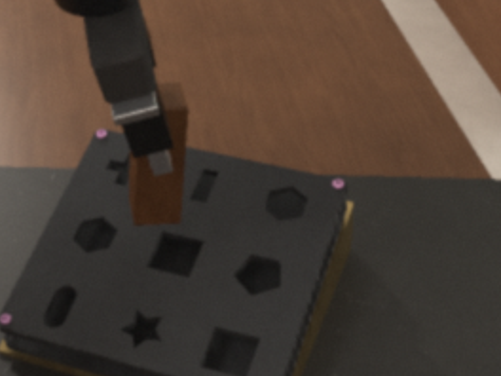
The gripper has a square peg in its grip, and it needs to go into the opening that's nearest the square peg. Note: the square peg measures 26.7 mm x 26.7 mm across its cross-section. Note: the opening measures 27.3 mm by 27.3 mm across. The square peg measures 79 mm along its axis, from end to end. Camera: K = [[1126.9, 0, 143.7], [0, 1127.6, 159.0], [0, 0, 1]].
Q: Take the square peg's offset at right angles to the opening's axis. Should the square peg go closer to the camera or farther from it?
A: Closer

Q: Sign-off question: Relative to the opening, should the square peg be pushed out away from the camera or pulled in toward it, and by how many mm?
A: In toward the camera, 4 mm

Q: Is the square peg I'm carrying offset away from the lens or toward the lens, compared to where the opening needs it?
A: It's offset away from the lens.

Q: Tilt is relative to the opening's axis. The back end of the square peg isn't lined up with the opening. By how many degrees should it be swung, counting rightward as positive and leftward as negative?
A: -11°

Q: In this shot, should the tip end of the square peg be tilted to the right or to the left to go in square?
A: It should be tilted to the right.

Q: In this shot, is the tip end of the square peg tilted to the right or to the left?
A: It's tilted to the left.

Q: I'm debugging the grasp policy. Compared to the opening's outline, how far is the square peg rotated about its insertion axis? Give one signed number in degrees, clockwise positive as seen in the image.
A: -29°

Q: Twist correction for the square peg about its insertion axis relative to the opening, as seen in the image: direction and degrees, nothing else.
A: clockwise 29°

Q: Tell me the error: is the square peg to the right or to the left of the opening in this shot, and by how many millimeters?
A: To the left, 7 millimeters

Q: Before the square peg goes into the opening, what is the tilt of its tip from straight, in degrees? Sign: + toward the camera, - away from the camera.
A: +14°

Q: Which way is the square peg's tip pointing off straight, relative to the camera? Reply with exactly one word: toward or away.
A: toward
